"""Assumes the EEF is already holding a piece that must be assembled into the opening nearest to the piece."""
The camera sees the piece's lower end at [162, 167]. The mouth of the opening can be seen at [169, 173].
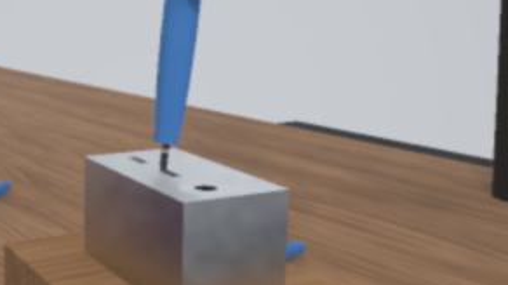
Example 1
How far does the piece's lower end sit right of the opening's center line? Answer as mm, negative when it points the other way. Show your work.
Bottom at [162, 167], opening at [169, 173]
Gap along the axis ≈ 1.4 mm
Pushed straight in, it lands at [162, 173]
Its miss has a component of 6.5 px left
Scale that way ≈ 4.75 px/mm
Offset = 6.5 / 4.75 = 1.4 mm
So: -1.4
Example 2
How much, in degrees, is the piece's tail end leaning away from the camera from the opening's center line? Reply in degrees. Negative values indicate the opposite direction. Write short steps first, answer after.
If it were straight, the piece would be seen about 77° from end-on
It's seen about 81° from end-on
Its tail end leans 81 - 77 = 4° away from the camera, so its bottom points toward the camera
So: 4
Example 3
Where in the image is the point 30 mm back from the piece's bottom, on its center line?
[179, 24]
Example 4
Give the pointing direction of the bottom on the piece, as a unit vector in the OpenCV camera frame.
[-0.11, 0.99, 0.11]
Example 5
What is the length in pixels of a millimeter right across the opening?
4.7
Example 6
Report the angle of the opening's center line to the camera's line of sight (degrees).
77°
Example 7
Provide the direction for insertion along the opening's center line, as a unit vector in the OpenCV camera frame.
[-0.01, 0.99, 0.16]
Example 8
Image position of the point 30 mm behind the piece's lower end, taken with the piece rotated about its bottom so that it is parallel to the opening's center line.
[165, 23]
